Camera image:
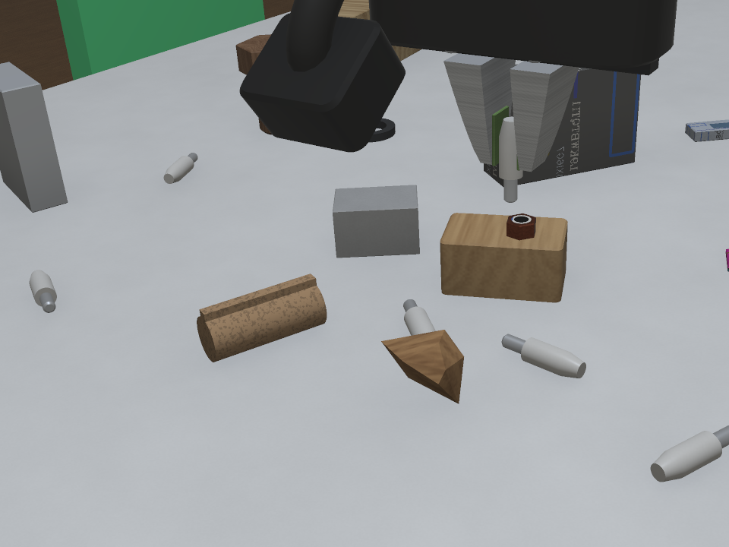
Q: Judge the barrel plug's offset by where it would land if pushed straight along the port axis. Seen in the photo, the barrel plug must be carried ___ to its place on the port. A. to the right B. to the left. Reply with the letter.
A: A
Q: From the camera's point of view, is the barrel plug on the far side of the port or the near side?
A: The near side
